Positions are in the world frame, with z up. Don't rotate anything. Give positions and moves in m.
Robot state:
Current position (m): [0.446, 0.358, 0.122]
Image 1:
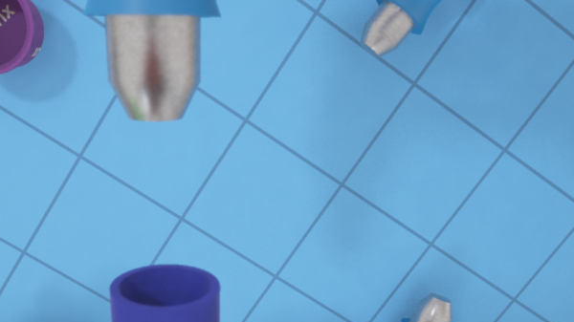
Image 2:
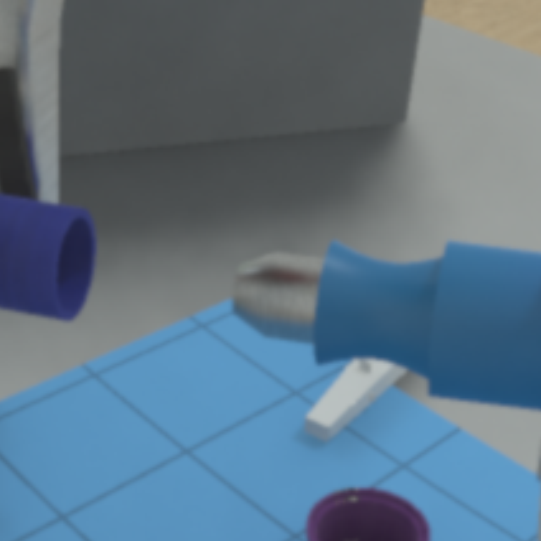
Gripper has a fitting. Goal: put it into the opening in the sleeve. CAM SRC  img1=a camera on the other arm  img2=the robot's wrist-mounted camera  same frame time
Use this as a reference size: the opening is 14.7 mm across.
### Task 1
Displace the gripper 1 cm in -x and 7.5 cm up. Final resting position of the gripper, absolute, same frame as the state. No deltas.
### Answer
[0.436, 0.358, 0.197]
